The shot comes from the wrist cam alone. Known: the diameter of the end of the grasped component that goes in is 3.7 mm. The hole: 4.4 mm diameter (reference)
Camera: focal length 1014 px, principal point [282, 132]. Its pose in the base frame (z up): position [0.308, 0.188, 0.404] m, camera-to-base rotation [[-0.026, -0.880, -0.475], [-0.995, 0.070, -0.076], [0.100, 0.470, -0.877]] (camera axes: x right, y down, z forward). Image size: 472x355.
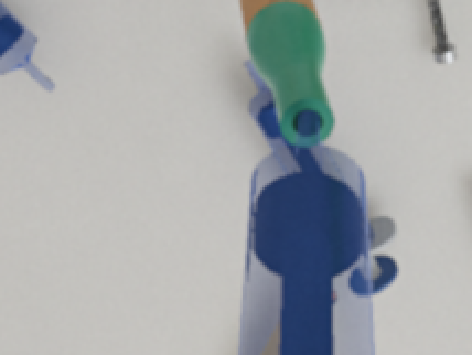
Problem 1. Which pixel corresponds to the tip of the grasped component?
[308, 117]
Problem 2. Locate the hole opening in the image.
[307, 123]
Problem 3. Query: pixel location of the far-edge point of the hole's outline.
[311, 136]
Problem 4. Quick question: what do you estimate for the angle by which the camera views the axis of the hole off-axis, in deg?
29°
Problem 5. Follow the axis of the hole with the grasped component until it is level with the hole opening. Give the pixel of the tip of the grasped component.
[307, 114]
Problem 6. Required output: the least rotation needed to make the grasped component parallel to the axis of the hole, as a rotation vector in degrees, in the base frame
[7, 13, 0]
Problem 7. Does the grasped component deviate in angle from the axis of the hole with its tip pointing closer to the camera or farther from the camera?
Closer
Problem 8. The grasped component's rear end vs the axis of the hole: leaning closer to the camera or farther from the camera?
Farther
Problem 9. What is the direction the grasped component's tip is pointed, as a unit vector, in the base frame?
[0.22, -0.13, -0.97]
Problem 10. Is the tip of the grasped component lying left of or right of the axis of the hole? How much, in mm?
0 mm
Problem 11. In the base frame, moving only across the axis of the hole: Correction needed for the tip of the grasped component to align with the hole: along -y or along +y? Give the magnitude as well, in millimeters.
0 mm
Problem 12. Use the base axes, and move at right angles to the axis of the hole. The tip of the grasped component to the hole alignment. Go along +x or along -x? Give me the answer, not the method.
-x
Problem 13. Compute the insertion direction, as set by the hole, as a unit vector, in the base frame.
[0.00, 0.00, -1.00]
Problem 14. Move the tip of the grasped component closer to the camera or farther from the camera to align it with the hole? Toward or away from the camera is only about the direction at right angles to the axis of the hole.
Farther
